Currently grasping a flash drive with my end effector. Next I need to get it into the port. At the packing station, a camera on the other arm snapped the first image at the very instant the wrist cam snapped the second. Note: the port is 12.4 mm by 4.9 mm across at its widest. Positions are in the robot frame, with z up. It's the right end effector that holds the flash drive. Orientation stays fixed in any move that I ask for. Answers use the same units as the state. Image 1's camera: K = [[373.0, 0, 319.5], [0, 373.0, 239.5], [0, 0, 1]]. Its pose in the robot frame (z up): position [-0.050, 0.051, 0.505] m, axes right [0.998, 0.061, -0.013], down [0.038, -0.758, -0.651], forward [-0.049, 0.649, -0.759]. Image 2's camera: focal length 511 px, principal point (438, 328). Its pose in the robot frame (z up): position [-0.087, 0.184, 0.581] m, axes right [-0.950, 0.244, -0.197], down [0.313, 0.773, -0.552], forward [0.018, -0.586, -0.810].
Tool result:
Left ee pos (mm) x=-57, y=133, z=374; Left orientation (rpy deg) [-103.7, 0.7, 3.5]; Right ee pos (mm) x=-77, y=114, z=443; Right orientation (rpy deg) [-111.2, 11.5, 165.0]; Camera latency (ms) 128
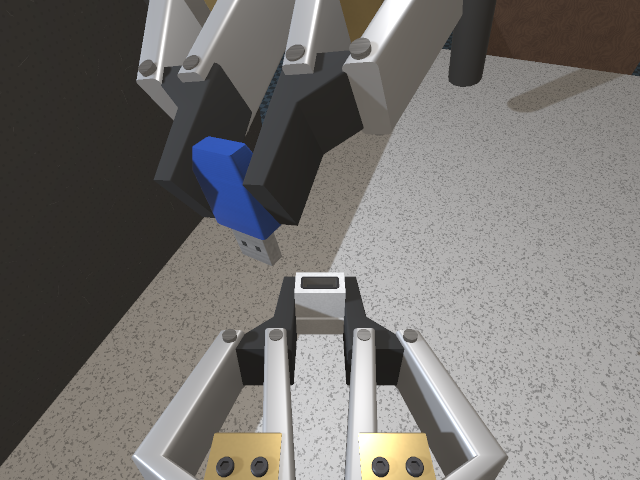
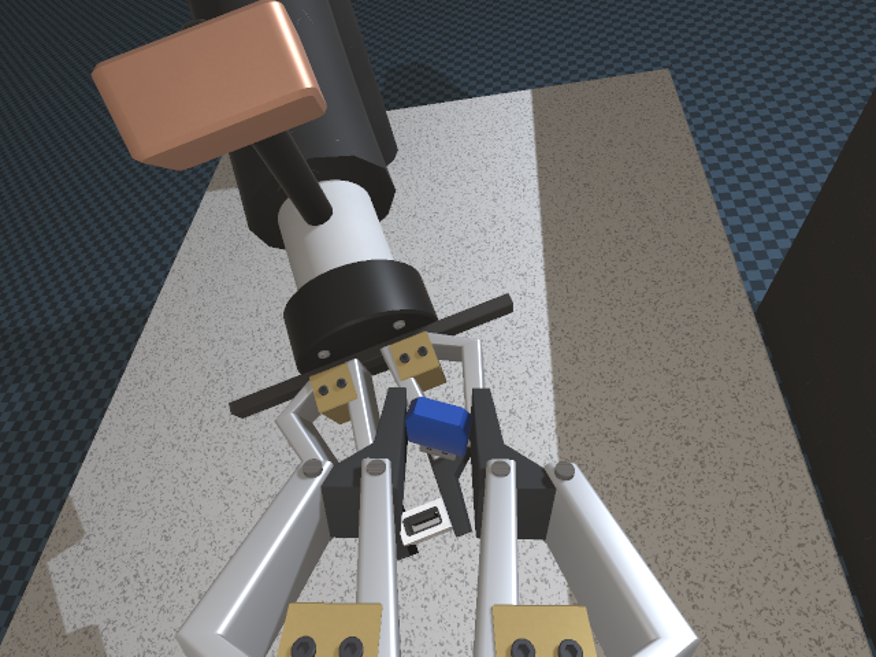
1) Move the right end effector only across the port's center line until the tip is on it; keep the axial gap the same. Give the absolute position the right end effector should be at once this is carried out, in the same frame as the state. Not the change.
x=-61, y=131, z=439
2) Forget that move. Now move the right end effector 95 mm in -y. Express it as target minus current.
x=0, y=-95, z=0
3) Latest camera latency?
128 ms
